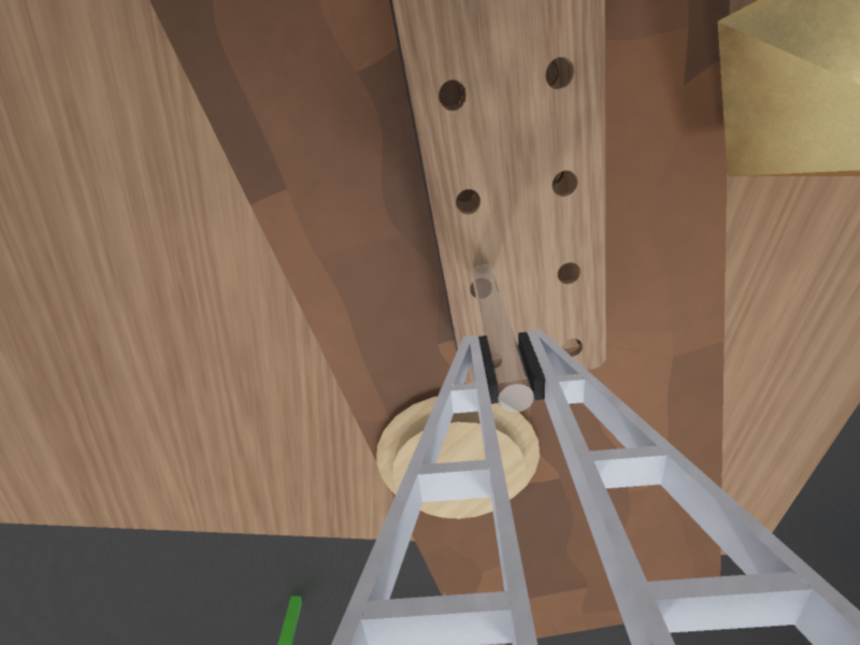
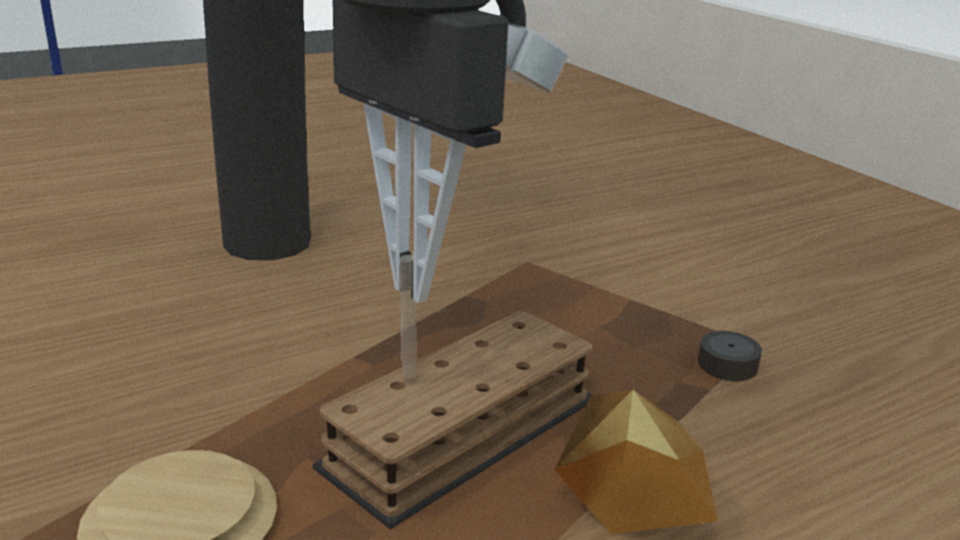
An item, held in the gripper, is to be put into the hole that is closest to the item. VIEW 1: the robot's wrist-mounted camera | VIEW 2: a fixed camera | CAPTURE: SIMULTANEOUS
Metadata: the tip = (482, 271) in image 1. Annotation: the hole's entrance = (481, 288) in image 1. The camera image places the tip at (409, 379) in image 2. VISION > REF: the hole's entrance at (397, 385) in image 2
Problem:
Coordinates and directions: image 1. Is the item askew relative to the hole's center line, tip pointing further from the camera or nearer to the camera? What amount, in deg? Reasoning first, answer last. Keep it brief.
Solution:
Tip at (482, 271)
50 mm back along its center line: (500, 340)
If it were straight, that would be at (500, 337)
The difference has a component of 2.9 px further from the camera
At about 3.06 px/mm, that's 2.9 / 3.06 = 0.9 mm
Its back end leans asin(0.9 / 50) = 1° that way, so its tip points nearer to the camera
Final answer: nearer, 1 deg

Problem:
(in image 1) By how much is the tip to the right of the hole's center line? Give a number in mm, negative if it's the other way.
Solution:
2.0

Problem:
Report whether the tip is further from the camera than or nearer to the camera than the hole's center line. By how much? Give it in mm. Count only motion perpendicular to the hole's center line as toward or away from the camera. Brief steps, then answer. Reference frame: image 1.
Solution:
Image 1: tip at (482, 271), hole at (481, 288)
Image 2: tip at (409, 379), hole at (397, 385)
Let g be the gap along the axis, d the offset away from image 1's camera, and s the offset to the right in image 1
s ≈ 2.0 mm
In image 1 it looks -6.1 mm out along the axis: 0.42 g + 0.91 d - 0.01 s = -6.1
In image 2 it looks 3.4 mm out along the axis: 0.83 g - 0.4 d - 0.38 s = 3.4
Solving: g = 1.5 mm, d = -7.4 mm
Final answer: nearer, 7.4 mm
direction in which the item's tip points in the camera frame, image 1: [-0.02, -0.50, 0.86]
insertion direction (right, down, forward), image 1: [-0.01, -0.49, 0.87]
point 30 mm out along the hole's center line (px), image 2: (397, 339)
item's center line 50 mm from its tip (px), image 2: (408, 301)
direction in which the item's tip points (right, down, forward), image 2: [-0.02, 0.89, 0.45]
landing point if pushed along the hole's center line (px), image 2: (409, 381)
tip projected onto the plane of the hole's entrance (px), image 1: (481, 269)
